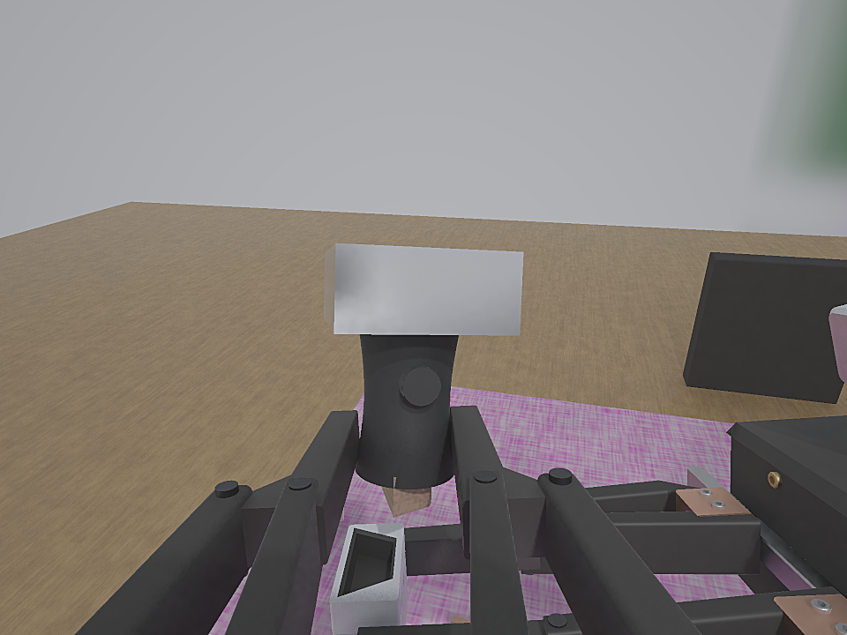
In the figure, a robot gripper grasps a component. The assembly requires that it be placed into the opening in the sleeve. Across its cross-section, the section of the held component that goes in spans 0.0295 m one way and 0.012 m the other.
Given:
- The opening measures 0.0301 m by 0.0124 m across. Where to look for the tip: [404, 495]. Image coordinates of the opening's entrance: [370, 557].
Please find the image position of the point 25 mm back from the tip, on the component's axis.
[406, 413]

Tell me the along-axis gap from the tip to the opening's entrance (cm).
1.7

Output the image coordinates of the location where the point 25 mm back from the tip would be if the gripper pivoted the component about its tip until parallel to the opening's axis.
[399, 415]

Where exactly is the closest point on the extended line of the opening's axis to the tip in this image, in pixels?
[367, 504]

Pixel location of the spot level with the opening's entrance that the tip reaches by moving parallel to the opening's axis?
[406, 547]

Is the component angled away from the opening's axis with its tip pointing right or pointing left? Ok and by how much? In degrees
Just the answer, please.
5 degrees left

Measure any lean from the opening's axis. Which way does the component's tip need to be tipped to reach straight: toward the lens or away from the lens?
Away from the lens, by 5°.

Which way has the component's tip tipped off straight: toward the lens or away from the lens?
Toward the lens, by 5°.

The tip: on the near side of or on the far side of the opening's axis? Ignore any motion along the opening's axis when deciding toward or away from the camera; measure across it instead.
far side

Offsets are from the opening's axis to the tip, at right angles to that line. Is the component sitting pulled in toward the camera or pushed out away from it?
Pushed out away from the camera, 4 mm.

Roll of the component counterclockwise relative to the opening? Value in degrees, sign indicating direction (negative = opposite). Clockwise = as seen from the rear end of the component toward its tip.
+14

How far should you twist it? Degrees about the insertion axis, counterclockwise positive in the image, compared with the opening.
-14
